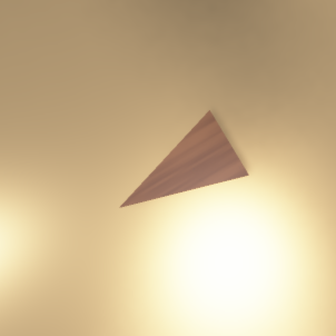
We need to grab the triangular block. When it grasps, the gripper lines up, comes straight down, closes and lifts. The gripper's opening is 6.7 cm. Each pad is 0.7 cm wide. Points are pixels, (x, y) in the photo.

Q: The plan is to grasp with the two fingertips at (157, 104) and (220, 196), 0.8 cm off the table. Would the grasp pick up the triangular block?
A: Yes
